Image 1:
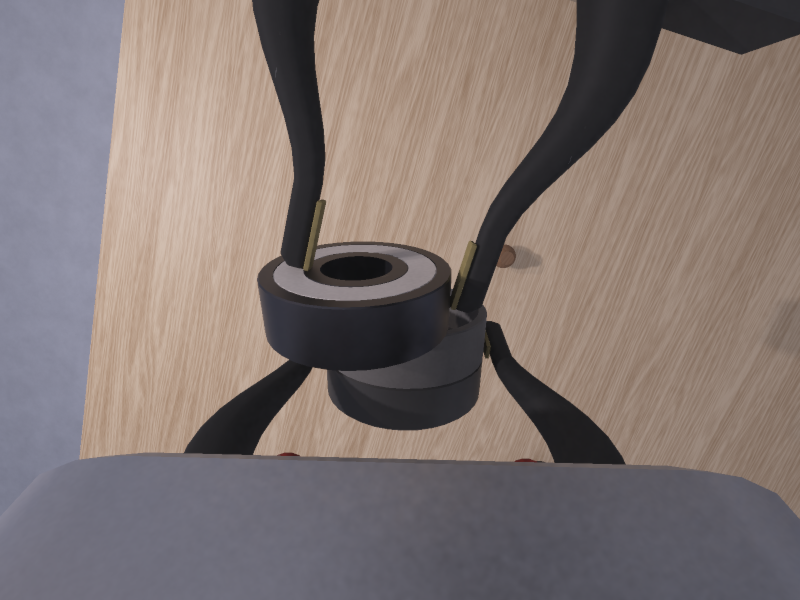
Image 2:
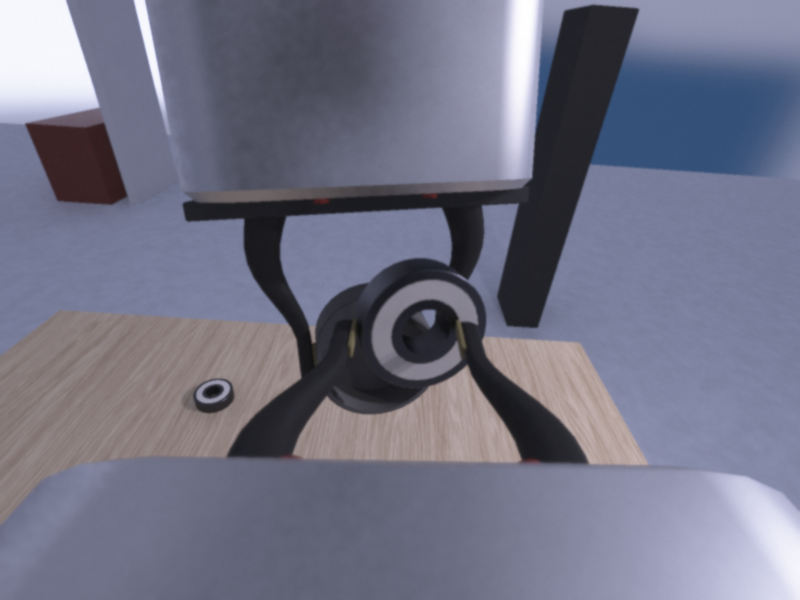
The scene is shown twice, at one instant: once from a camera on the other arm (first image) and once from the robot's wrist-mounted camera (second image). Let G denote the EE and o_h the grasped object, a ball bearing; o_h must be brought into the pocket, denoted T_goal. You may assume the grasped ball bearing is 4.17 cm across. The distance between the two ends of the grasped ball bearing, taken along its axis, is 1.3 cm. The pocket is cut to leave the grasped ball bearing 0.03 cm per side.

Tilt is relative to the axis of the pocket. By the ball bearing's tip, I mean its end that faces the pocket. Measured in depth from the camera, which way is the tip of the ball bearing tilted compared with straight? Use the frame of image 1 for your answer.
Away from the camera

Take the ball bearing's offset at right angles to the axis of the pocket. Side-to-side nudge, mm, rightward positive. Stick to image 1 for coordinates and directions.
12.1 mm

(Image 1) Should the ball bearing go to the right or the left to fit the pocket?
It should go to the right.

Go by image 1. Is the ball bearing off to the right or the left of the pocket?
It's off to the left.

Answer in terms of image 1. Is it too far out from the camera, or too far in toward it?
Too far in toward the camera, 23.6 mm.
